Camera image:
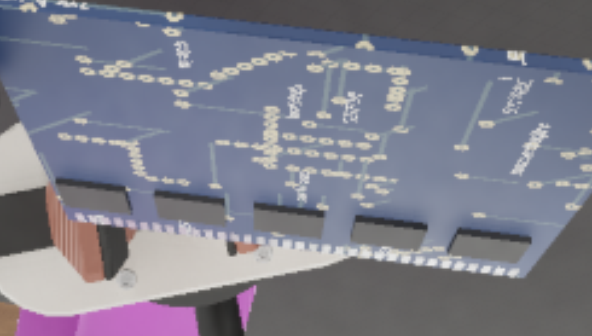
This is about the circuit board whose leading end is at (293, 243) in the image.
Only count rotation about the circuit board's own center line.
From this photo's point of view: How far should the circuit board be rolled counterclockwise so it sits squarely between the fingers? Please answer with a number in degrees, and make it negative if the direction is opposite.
+2
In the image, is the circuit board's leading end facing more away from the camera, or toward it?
away
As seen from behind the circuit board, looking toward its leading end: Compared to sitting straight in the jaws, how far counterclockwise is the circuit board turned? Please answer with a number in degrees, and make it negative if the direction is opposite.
-2
